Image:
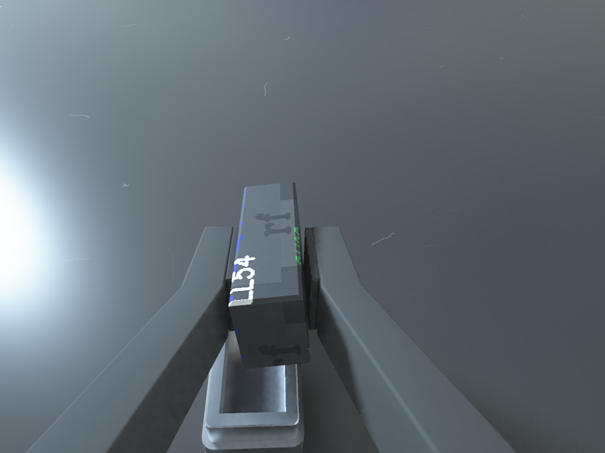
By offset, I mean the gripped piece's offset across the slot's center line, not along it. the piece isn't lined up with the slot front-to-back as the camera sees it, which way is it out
back, away from the camera

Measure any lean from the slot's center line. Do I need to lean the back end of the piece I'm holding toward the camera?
Yes.

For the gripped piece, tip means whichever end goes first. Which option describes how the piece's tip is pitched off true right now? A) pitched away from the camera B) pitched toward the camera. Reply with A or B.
B

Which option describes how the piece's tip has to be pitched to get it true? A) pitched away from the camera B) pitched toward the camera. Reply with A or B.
A

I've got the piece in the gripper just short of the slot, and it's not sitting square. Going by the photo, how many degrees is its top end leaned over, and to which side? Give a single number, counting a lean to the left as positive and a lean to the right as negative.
7°

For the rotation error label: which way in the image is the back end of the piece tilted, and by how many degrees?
Left, 7°

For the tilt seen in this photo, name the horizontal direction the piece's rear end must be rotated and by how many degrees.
Right, 7°

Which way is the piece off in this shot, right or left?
It's off to the right.

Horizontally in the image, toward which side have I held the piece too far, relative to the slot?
The right.

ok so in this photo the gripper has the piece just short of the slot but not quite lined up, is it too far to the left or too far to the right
too far to the right
